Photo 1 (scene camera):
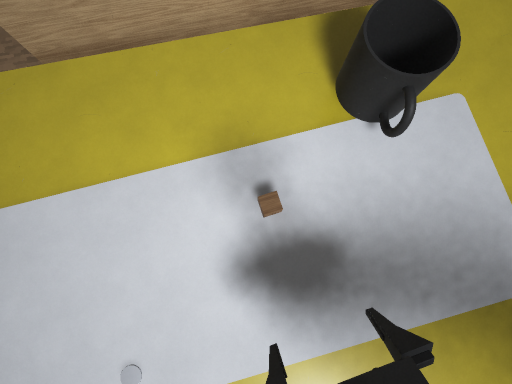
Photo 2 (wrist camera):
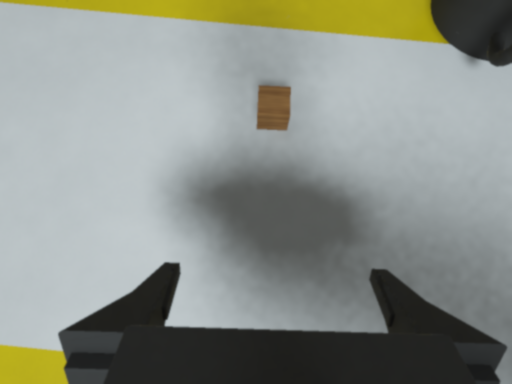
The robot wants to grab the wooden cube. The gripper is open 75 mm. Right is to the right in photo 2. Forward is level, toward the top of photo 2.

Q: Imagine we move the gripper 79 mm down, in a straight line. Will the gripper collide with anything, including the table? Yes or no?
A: No

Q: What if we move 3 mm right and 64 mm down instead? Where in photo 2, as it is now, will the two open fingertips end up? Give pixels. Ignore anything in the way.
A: (207, 278) and (340, 282)

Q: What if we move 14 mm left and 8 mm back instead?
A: (142, 288) and (335, 294)
